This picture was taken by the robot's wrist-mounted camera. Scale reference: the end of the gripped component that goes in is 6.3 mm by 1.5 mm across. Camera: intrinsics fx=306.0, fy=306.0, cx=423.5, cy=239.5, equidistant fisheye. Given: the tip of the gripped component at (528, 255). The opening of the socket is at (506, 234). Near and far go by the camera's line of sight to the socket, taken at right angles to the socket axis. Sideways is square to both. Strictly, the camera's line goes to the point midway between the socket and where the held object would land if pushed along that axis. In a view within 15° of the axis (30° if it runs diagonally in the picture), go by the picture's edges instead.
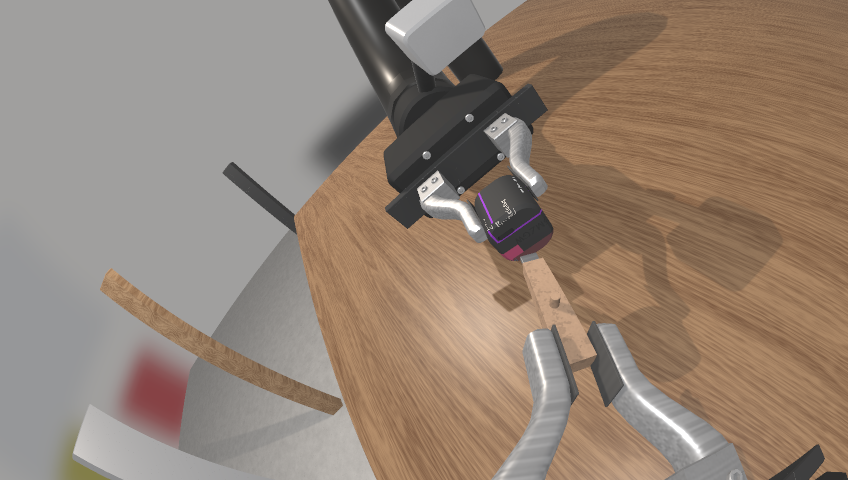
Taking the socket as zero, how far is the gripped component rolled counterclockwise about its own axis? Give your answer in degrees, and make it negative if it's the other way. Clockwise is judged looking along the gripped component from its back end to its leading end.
-27.5
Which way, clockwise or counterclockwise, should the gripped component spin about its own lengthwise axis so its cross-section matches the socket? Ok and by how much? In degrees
Counterclockwise, 27.5°
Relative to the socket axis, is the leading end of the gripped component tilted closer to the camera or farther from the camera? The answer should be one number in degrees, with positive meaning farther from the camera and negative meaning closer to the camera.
0.6
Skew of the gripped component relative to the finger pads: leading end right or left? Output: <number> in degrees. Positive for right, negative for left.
-7.0
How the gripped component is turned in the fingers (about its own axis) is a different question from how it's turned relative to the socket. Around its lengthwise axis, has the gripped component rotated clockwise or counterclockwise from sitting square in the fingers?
Counterclockwise
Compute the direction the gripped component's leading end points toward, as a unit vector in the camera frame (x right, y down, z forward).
[-0.09, -0.63, 0.77]
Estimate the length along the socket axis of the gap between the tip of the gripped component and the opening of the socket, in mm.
13 mm
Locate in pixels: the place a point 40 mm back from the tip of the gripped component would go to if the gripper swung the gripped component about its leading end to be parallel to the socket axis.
(572, 353)
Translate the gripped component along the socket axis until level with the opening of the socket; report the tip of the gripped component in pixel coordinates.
(516, 232)
